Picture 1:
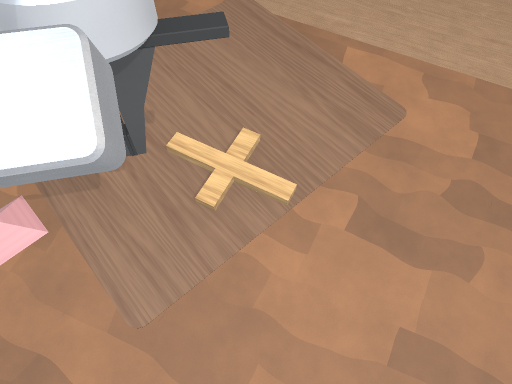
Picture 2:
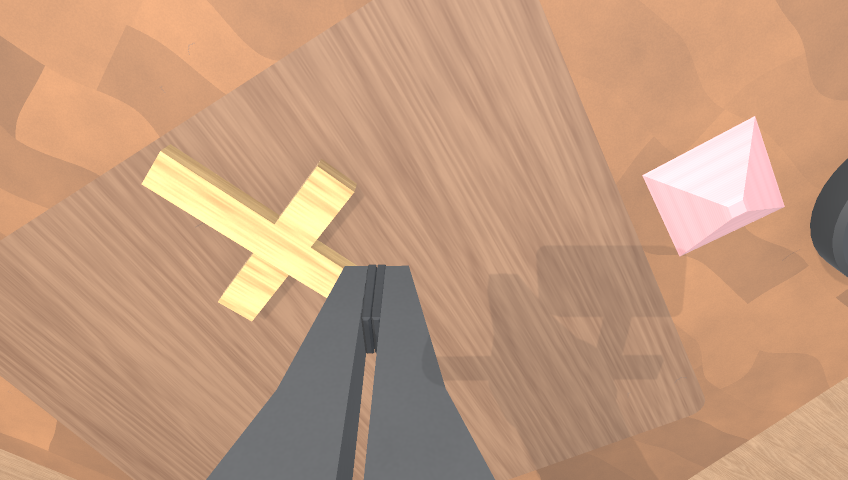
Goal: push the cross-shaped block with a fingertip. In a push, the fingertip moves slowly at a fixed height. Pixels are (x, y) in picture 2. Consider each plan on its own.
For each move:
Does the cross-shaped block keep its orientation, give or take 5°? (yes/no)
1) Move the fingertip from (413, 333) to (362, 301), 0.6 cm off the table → yes
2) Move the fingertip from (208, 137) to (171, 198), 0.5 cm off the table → no
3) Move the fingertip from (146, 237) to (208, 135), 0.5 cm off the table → no
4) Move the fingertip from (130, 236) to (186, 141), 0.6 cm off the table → no
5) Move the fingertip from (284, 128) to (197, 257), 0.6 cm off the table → no
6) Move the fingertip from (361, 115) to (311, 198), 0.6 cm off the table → yes
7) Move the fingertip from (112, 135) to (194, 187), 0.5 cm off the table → yes
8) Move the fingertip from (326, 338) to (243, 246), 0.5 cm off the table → no
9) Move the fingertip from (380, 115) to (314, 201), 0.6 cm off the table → yes
